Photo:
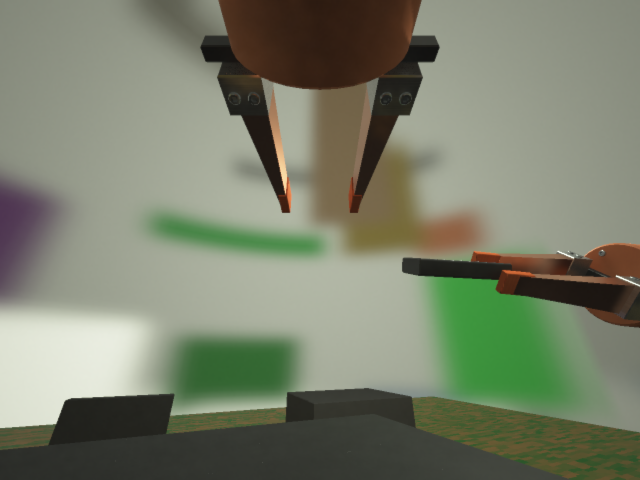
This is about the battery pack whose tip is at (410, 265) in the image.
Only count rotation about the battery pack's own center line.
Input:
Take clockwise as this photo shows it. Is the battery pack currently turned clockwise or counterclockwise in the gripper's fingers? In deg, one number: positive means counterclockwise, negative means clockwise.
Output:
22
